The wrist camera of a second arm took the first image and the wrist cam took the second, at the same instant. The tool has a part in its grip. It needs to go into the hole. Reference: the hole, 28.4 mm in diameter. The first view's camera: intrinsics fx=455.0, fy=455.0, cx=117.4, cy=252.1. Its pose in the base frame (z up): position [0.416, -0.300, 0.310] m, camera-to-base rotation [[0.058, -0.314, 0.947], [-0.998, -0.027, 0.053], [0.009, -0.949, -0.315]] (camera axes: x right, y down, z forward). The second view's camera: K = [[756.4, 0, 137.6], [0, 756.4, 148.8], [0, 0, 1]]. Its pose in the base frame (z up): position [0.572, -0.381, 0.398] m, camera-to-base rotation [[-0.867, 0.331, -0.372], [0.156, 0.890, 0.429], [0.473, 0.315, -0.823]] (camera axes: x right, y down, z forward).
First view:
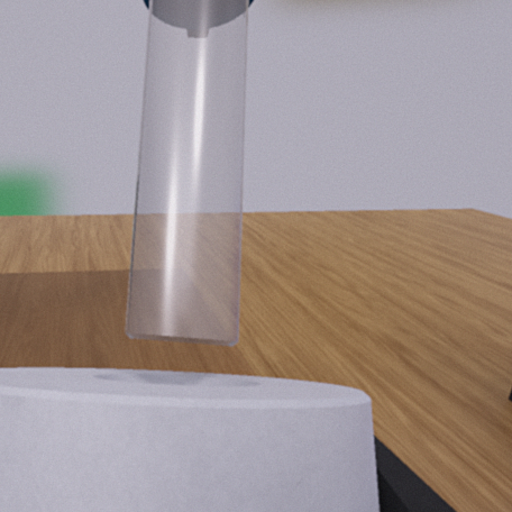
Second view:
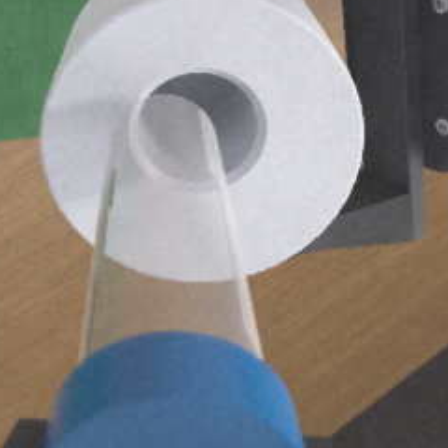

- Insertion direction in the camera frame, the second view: [0.03, -0.44, 0.90]
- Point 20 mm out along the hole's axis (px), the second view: (201, 172)
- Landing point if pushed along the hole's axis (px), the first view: (180, 377)
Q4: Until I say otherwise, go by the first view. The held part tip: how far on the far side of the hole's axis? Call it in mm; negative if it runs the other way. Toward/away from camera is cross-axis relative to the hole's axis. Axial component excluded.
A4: 8.1
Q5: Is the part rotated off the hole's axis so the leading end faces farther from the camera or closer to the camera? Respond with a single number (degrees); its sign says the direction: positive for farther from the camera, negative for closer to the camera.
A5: 1
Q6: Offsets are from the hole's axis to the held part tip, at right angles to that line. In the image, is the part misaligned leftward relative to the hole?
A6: No
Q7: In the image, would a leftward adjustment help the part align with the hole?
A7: Yes
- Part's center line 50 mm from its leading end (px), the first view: (191, 128)
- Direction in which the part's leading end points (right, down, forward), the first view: [-0.08, 0.98, -0.18]
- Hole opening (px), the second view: (197, 132)
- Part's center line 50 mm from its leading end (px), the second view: (166, 263)
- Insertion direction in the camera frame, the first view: [-0.04, 0.98, -0.21]
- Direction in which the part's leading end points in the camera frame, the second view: [0.02, -0.40, 0.92]
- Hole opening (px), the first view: (175, 379)
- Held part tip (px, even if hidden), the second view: (162, 143)
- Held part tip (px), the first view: (180, 342)
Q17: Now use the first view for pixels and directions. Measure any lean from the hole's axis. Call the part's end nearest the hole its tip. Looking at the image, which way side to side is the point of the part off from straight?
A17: Left
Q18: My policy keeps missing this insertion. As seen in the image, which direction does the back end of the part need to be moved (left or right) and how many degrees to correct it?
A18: Left, 3 degrees
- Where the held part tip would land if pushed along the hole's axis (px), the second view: (162, 130)
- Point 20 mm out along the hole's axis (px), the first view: (176, 278)
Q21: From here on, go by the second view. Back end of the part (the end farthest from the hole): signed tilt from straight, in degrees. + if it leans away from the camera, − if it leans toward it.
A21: -3°
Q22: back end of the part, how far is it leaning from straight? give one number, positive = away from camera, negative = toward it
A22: -3°
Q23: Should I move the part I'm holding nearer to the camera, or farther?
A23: I should move it farther.
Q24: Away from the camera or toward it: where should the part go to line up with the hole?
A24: Away from it
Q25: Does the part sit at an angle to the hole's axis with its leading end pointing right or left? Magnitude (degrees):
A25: Left, 1 degree
